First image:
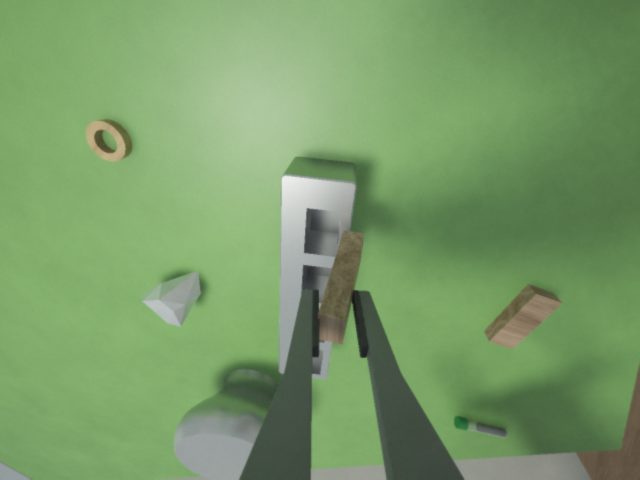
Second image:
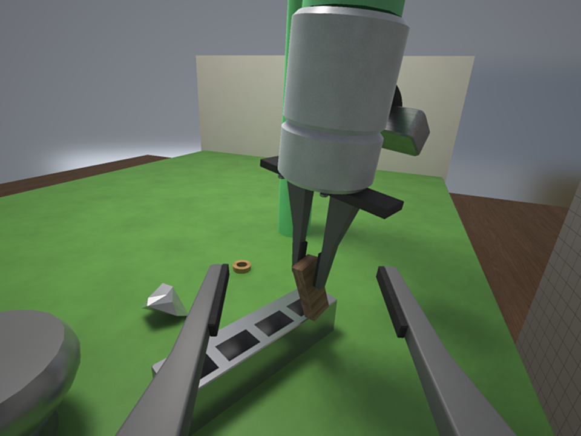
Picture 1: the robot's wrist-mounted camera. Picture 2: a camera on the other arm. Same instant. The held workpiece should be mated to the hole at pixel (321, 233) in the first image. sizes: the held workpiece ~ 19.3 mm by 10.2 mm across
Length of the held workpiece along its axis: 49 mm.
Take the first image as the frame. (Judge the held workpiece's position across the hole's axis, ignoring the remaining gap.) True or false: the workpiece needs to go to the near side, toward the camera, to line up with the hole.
True
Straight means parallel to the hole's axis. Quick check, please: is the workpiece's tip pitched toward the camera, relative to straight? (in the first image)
Yes
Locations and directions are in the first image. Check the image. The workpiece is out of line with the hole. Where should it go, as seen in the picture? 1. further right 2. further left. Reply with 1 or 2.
2
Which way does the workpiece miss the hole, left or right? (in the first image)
right
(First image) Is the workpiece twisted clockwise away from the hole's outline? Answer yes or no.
No
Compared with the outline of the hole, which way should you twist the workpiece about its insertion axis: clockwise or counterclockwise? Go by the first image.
Twist it clockwise.
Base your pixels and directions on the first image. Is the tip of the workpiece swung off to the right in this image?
Yes.
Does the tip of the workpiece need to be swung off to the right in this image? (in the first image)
No.
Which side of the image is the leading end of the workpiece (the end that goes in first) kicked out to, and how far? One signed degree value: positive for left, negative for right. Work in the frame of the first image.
-8°
